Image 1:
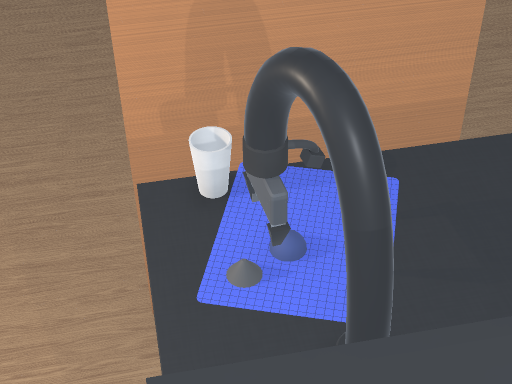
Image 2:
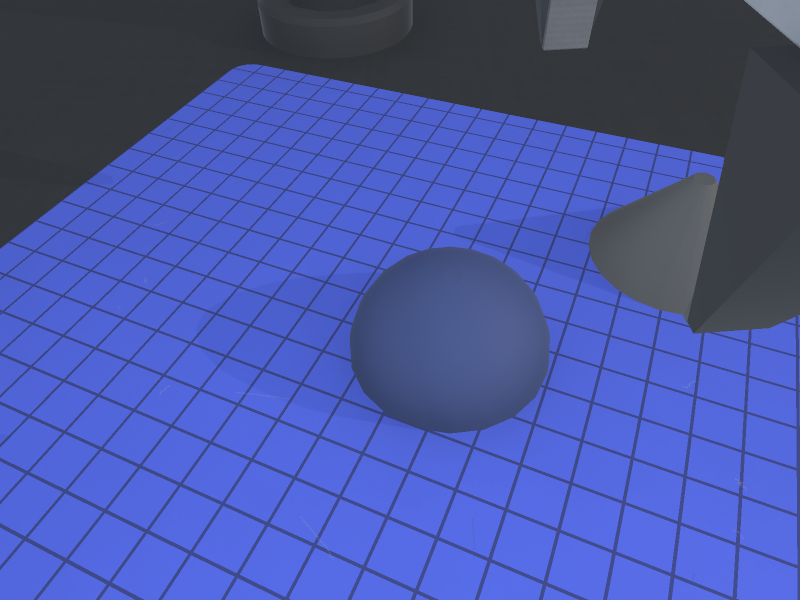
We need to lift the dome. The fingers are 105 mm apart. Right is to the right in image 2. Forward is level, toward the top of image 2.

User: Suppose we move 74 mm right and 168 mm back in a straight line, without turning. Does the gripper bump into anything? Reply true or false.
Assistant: true
